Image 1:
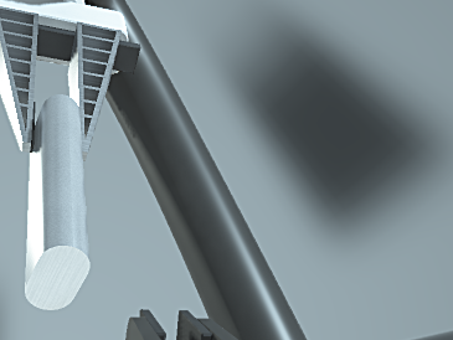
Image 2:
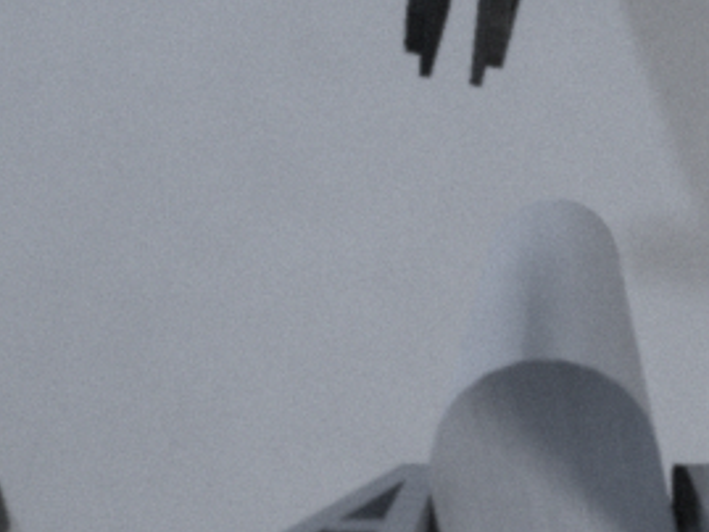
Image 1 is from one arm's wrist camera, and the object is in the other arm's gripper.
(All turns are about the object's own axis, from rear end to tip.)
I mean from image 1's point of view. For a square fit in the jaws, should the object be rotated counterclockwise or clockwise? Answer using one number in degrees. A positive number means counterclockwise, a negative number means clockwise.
11.4

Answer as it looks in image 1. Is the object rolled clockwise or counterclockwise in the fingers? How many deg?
11.4° clockwise
